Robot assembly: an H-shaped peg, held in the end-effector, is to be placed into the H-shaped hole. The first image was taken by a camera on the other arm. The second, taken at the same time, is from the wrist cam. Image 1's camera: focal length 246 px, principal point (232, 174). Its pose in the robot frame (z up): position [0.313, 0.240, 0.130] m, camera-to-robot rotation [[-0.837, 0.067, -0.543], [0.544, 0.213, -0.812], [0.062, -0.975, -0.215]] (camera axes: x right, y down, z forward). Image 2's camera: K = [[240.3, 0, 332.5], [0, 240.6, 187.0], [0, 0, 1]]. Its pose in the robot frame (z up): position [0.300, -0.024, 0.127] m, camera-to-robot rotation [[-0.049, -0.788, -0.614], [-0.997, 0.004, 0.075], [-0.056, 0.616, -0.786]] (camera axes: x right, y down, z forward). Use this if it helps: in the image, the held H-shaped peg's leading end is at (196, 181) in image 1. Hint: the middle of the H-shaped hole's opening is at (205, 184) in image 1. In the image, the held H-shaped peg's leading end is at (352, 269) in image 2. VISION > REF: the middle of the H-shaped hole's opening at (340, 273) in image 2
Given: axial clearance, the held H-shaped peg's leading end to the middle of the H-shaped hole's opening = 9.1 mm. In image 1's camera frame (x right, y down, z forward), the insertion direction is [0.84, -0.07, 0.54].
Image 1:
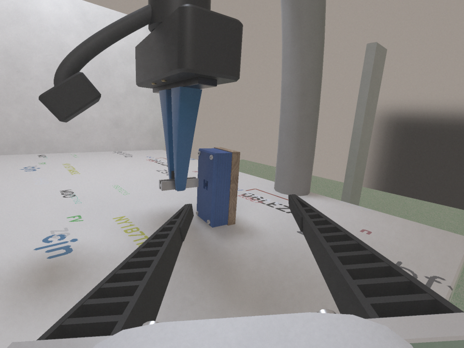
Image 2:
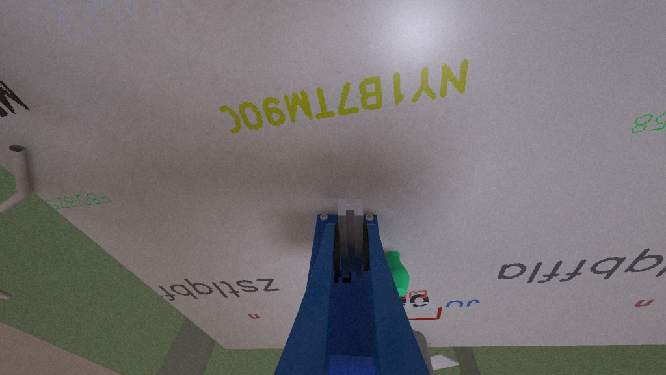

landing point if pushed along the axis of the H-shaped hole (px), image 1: (203, 181)
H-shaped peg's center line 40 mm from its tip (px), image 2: (350, 214)
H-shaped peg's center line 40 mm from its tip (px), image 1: (164, 184)
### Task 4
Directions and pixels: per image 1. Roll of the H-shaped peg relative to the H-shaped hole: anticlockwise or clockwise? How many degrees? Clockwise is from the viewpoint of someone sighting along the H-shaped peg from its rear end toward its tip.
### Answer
0°
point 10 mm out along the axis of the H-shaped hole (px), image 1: (198, 185)
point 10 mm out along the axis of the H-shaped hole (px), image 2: (340, 263)
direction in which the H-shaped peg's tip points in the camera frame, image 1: [0.83, -0.07, 0.56]
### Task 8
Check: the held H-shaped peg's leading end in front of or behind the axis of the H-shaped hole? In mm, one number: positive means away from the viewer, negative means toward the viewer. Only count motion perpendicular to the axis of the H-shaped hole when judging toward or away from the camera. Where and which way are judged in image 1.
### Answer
5.4
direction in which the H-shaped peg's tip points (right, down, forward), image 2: [0.07, 0.79, 0.61]
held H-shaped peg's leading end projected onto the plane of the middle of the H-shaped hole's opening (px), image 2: (352, 278)
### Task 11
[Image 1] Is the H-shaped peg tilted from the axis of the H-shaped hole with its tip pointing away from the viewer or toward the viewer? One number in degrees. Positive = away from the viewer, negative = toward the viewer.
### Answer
1
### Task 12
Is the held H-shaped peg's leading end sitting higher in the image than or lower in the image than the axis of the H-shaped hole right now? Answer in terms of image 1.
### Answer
higher
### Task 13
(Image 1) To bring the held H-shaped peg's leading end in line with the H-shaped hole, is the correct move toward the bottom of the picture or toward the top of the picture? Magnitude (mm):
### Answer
down, 4.6 mm
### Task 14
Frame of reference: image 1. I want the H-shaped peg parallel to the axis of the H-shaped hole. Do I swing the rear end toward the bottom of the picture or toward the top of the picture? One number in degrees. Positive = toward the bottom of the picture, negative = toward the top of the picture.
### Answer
0
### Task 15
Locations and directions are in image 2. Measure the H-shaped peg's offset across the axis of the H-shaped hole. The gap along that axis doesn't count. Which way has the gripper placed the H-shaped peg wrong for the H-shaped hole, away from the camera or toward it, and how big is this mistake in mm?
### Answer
Toward the camera, 3.1 mm.
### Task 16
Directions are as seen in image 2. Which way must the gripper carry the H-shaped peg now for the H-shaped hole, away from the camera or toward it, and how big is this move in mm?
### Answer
Away from the camera, 3.1 mm.
